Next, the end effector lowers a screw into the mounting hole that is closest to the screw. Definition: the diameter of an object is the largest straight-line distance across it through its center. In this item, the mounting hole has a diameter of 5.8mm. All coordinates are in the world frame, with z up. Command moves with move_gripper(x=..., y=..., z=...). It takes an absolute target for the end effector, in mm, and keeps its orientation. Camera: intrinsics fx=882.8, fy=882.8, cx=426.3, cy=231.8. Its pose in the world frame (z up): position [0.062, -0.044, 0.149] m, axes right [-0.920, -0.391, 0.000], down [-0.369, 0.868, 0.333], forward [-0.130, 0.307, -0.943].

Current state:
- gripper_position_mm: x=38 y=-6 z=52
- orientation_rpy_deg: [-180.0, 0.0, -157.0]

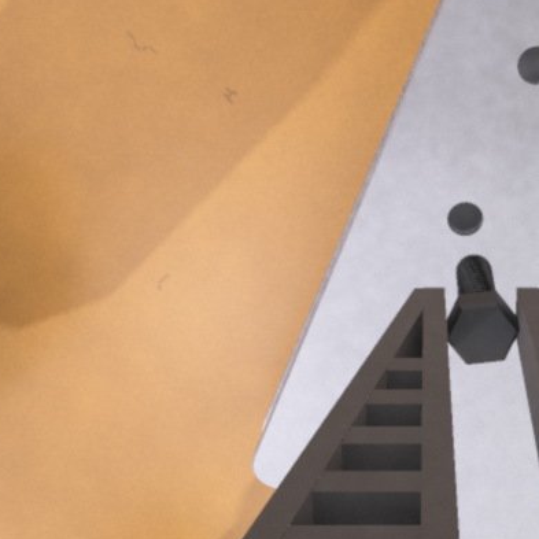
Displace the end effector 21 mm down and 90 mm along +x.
move_gripper(x=128, y=-6, z=31)

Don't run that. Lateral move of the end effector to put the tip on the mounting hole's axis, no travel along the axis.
move_gripper(x=38, y=-6, z=52)
